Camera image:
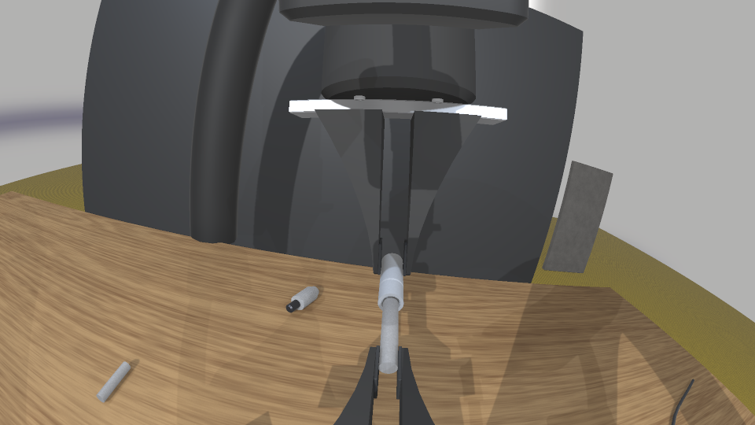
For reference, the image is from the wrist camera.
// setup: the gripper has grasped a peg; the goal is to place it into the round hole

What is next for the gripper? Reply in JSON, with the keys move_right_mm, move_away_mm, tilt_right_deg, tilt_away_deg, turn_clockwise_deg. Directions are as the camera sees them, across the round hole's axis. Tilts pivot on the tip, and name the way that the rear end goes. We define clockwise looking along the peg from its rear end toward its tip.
{"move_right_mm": 0.0, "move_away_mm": 0.0, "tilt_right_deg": 0, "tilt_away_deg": 0, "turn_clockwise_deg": 0}
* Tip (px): (390, 303)
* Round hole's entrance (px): (390, 303)
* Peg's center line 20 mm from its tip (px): (389, 335)
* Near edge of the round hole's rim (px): (390, 297)
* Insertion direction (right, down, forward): [0.06, -0.40, 0.92]
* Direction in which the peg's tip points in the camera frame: [0.06, -0.40, 0.92]
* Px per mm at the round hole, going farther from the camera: 1.7
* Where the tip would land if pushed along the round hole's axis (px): (390, 303)
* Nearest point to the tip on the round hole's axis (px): (390, 303)
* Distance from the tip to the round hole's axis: 0.0 mm
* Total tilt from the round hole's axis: 0°
